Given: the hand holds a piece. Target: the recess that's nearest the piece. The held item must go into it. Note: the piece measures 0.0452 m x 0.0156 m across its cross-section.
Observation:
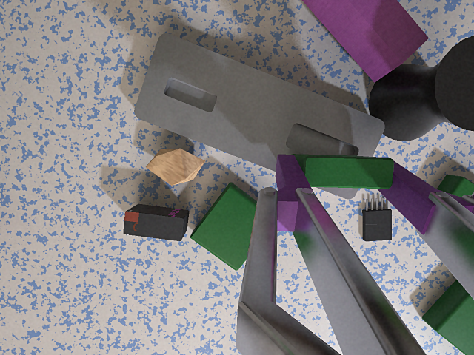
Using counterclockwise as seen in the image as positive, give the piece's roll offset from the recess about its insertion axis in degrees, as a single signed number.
20
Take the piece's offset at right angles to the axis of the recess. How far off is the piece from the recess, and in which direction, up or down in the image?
13 mm down
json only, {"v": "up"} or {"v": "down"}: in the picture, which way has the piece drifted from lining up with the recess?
{"v": "down"}
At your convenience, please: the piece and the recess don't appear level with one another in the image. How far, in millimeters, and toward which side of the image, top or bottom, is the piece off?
Toward the bottom, 13 mm
